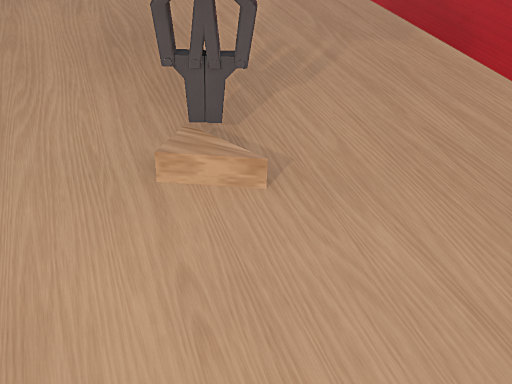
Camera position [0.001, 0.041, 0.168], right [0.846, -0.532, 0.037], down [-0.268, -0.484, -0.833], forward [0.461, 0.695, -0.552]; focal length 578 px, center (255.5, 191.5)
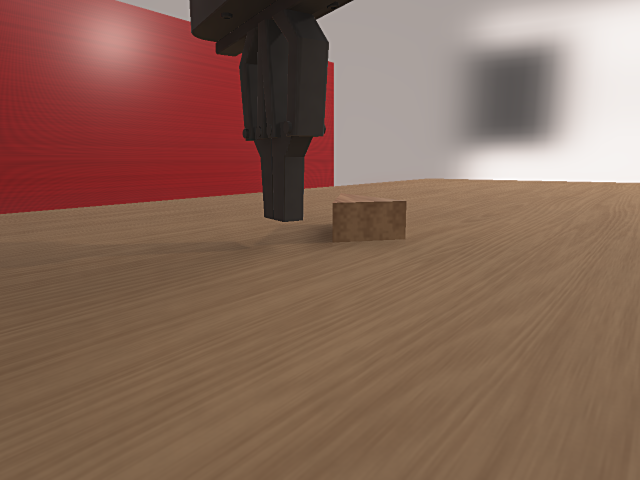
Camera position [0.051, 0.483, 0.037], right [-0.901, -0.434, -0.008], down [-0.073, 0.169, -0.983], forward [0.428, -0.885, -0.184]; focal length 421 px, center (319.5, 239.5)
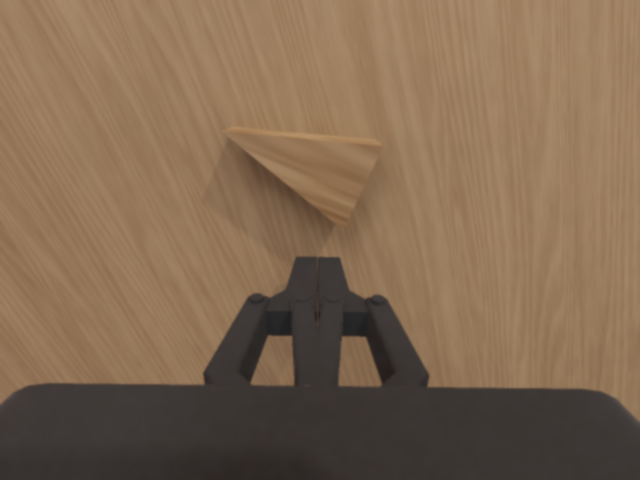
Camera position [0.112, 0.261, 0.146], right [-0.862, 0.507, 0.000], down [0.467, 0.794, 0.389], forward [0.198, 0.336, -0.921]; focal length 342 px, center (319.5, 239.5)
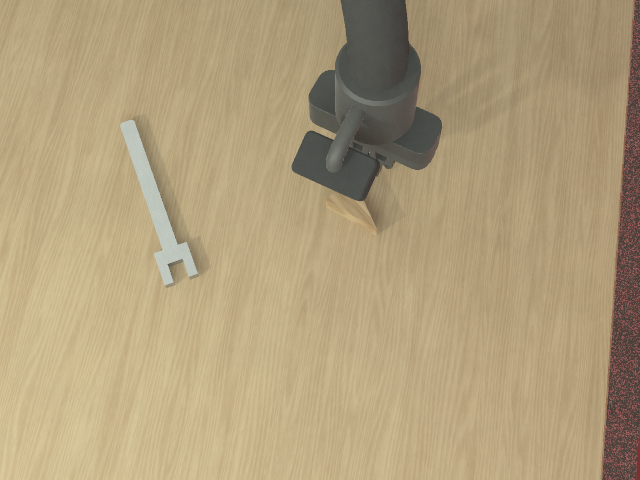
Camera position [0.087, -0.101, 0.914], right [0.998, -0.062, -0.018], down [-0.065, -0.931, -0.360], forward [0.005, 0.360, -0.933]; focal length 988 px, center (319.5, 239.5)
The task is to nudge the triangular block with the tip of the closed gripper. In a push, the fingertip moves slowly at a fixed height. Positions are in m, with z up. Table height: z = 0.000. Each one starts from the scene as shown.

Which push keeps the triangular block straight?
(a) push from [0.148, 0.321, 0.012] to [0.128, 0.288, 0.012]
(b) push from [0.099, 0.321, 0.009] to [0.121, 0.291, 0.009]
(b)

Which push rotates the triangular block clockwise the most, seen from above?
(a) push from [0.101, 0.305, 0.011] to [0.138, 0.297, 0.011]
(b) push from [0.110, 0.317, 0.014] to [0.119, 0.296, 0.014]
(a)

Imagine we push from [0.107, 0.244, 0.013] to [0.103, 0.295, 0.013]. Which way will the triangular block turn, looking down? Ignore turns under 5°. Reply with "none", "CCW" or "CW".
CW

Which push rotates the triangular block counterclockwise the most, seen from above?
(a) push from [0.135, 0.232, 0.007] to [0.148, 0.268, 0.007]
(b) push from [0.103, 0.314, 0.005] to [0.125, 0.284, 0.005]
(a)
